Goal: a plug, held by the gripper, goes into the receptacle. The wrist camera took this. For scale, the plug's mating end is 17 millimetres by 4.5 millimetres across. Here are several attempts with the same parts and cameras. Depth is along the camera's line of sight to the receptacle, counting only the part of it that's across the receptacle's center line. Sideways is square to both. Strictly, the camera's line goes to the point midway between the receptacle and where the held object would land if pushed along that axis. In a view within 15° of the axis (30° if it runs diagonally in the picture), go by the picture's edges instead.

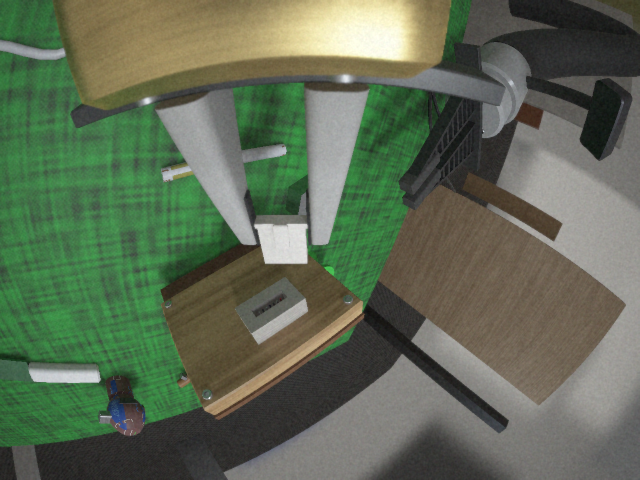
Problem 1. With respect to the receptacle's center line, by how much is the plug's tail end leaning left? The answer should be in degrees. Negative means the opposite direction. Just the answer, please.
-3
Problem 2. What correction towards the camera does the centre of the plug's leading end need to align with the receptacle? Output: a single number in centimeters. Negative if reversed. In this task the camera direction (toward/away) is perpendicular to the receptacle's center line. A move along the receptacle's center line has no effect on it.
+0.09
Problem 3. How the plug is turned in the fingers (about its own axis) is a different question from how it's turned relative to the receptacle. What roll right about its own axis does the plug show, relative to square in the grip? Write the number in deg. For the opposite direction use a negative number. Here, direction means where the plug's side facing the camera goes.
0
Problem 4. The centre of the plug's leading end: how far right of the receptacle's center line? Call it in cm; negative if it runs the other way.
+1.30
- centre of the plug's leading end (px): [286, 259]
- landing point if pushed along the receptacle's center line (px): [294, 293]
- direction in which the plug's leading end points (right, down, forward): [0.00, 0.72, 0.69]

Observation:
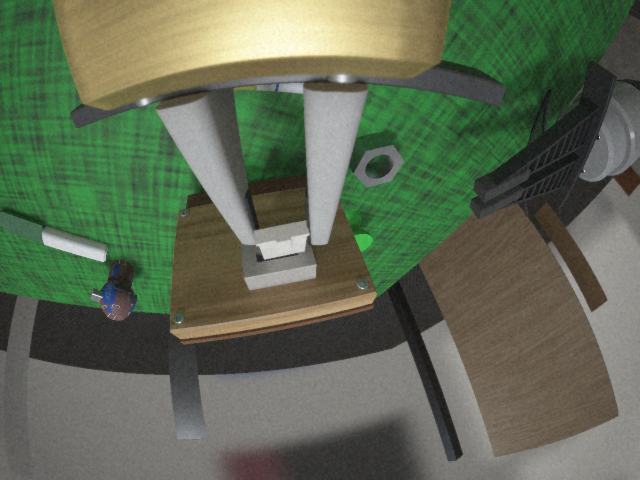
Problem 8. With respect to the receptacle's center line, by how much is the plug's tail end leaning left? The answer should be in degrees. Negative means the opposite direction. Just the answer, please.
0
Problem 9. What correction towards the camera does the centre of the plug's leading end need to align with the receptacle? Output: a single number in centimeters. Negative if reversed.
+0.05
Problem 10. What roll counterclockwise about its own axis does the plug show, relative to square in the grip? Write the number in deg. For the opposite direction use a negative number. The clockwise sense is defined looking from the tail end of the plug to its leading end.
+14
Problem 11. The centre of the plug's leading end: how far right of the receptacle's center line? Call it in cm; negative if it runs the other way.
+0.30
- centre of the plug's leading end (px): [283, 250]
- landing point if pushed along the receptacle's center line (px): [283, 251]
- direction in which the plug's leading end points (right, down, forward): [-0.10, 0.33, 0.94]

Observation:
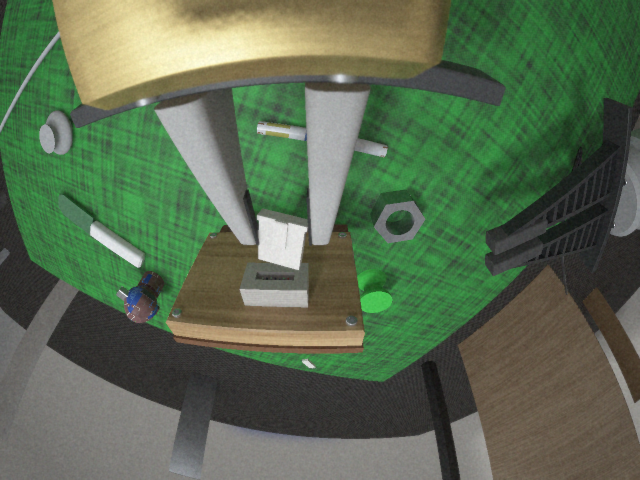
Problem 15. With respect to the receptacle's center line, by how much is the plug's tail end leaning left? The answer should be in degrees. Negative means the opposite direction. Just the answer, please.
-9
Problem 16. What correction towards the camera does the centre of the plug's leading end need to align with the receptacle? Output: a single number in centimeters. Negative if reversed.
-0.57
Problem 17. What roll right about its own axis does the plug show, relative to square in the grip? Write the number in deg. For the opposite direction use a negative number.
-12
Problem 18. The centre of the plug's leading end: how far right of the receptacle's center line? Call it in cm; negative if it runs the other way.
+0.30
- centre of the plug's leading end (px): [279, 261]
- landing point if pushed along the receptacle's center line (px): [283, 283]
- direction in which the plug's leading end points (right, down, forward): [-0.16, 0.78, 0.60]

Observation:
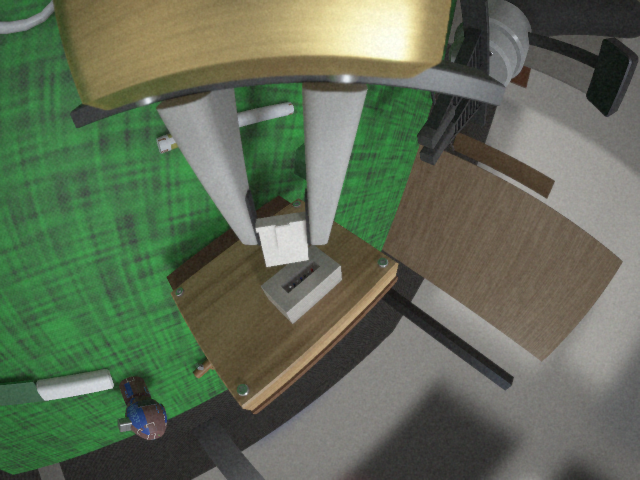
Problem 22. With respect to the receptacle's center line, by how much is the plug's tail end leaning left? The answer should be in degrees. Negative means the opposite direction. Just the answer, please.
-8
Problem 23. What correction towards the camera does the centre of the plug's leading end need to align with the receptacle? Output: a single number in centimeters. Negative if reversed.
+0.56
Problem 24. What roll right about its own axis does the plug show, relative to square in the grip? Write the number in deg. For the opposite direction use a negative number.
+13
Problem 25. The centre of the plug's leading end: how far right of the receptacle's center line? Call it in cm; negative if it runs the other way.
-0.31
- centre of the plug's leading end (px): [286, 259]
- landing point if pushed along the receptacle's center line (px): [289, 268]
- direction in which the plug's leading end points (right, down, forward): [0.00, 0.72, 0.69]

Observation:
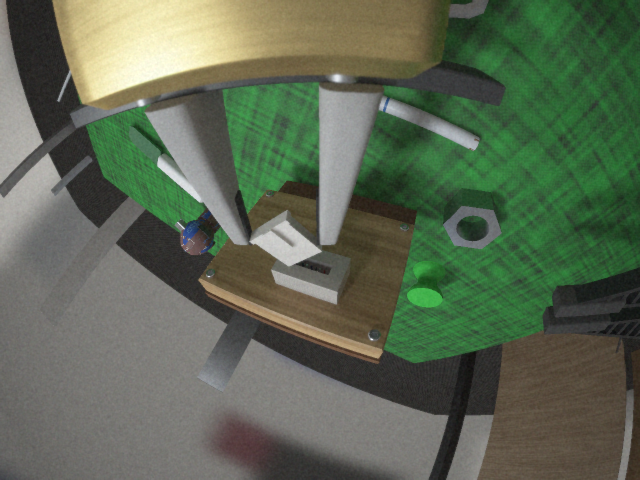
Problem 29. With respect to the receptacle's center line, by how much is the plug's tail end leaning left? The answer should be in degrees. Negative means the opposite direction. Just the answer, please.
+34
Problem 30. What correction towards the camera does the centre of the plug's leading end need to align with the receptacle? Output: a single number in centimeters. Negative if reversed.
-0.01
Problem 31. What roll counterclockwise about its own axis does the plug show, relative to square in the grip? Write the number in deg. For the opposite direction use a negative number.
0
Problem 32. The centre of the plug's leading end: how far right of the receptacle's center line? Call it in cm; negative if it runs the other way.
-0.18
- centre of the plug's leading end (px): [305, 255]
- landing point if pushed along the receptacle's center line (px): [306, 264]
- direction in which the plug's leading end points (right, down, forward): [0.60, 0.52, 0.61]
